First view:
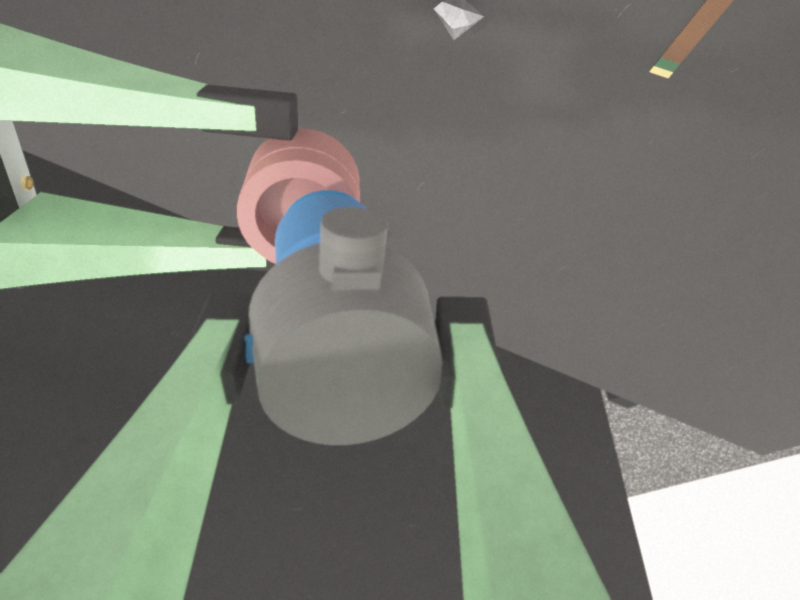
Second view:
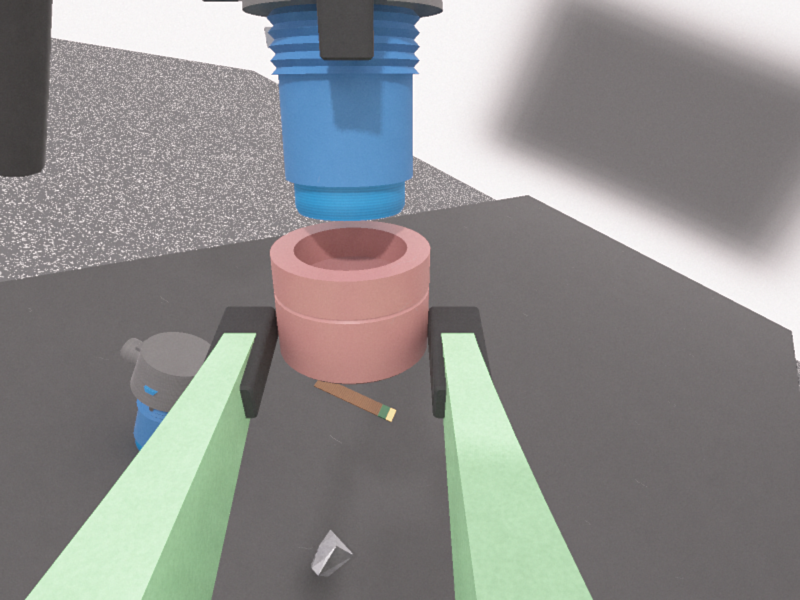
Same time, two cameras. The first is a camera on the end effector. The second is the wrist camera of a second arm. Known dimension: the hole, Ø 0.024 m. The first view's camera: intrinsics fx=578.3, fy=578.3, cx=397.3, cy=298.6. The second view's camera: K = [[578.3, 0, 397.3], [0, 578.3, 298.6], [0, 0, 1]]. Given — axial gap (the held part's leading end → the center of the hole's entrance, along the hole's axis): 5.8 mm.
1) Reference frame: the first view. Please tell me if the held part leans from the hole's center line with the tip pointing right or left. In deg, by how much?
7 degrees left
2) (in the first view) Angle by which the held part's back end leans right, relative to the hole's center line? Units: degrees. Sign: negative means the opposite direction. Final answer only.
7
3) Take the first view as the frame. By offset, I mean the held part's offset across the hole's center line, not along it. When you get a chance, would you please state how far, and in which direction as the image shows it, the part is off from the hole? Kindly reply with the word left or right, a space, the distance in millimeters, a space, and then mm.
right 7.4 mm
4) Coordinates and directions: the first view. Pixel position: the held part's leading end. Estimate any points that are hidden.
[326, 228]
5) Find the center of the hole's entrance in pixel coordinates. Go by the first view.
[299, 218]
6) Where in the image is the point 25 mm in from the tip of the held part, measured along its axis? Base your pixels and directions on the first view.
[335, 281]
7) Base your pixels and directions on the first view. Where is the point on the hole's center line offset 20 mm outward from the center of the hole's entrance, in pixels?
[293, 257]
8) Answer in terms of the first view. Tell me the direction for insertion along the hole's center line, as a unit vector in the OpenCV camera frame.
[-0.06, -0.60, 0.80]
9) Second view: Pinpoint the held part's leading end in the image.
[350, 209]
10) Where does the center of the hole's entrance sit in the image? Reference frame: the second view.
[350, 247]
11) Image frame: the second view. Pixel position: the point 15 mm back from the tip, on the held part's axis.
[348, 138]
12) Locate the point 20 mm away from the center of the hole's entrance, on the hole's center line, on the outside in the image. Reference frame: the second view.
[347, 152]
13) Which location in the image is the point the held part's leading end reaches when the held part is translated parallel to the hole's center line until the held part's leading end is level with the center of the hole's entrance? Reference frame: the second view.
[351, 234]
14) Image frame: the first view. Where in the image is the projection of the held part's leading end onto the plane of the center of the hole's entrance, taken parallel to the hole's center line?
[326, 218]
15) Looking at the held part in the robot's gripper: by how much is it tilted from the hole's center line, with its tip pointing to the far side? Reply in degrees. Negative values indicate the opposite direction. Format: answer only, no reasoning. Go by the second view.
-7
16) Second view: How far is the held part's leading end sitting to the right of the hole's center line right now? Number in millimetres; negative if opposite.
0.3
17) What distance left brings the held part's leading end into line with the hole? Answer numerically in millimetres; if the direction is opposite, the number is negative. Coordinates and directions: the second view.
0.3
